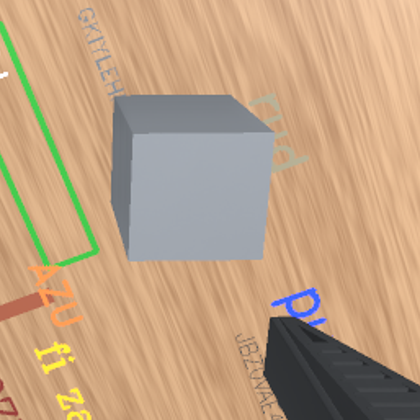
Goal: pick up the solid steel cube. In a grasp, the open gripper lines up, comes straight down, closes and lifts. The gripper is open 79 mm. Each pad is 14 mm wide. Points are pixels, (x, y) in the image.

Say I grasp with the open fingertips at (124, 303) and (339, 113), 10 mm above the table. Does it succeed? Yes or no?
No
